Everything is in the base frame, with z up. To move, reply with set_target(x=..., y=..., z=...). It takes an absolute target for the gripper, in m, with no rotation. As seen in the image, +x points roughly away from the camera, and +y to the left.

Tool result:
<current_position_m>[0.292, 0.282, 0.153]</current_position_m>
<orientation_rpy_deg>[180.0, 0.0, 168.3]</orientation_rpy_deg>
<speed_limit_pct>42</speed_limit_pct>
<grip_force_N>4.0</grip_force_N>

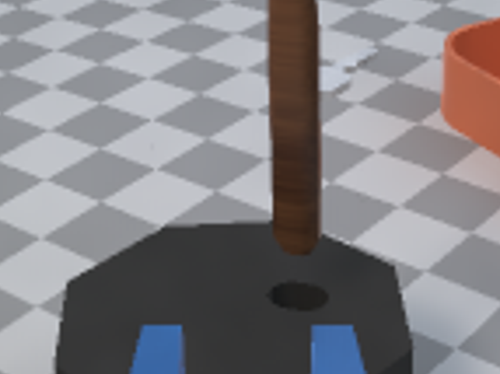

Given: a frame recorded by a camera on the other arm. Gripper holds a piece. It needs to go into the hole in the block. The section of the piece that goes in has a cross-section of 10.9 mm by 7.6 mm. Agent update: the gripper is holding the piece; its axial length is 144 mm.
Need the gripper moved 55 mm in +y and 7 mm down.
set_target(x=0.292, y=0.337, z=0.146)
